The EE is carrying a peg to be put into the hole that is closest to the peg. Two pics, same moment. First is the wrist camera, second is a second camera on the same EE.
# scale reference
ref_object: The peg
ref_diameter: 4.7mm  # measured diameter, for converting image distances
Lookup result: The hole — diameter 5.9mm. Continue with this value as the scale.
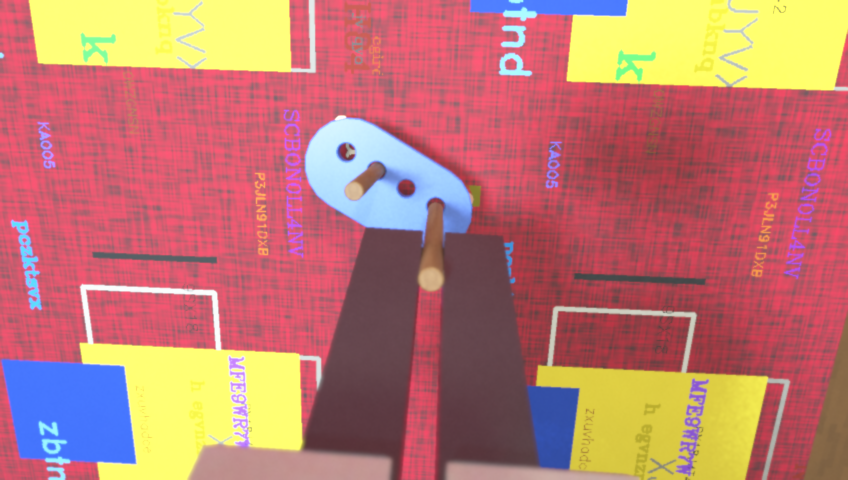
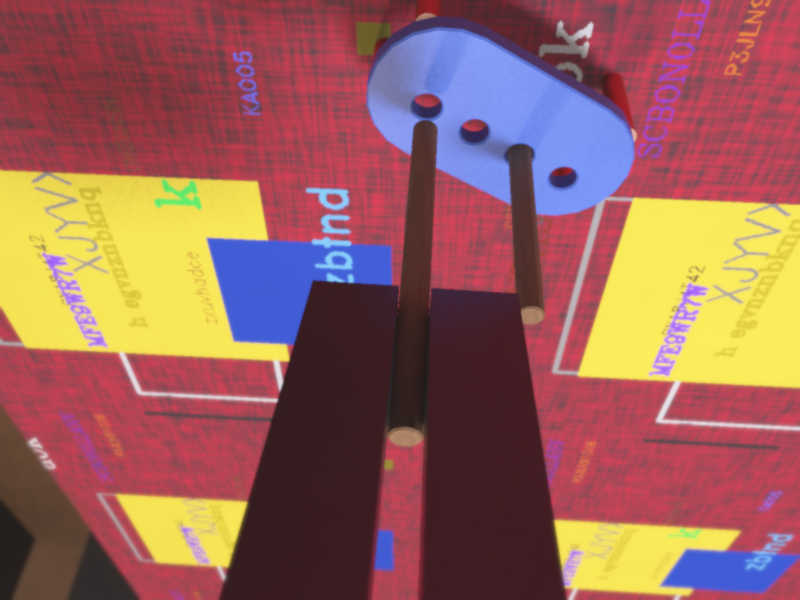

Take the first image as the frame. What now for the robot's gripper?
It's lined up and straight, so guide it straight in.
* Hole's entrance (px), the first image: [435, 206]
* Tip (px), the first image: [435, 209]
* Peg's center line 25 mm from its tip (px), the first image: [434, 227]
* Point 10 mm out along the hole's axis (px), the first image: [435, 212]
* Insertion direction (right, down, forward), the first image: [0.04, -0.25, 0.97]
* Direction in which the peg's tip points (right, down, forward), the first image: [0.03, -0.25, 0.97]
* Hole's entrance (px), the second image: [427, 107]
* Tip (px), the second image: [425, 129]
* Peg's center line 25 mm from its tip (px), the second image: [419, 218]
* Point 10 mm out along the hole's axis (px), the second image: [425, 138]
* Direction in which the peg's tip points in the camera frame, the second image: [0.06, -0.75, 0.65]
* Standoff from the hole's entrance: 6.7 mm
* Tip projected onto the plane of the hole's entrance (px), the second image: [426, 108]
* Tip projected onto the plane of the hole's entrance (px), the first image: [435, 205]
